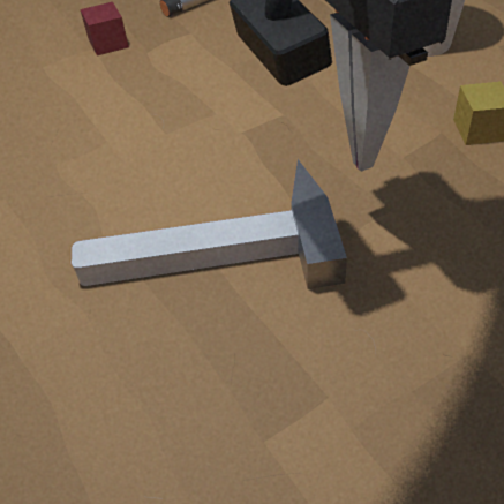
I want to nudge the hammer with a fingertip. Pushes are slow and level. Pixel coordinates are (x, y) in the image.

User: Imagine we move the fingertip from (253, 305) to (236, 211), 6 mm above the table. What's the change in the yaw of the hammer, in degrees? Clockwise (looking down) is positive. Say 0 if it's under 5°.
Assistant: 47
